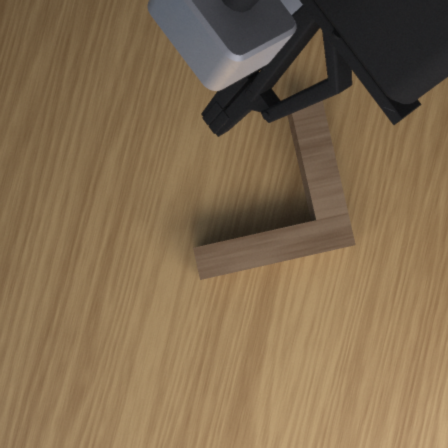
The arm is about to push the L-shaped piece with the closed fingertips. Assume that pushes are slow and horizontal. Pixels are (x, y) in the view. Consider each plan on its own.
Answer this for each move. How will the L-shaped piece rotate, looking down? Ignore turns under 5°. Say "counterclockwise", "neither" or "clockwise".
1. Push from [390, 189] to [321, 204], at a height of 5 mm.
neither
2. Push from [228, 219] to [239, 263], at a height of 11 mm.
counterclockwise
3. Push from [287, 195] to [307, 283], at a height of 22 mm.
neither
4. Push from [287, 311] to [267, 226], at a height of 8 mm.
clockwise
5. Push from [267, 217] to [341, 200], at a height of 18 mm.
neither
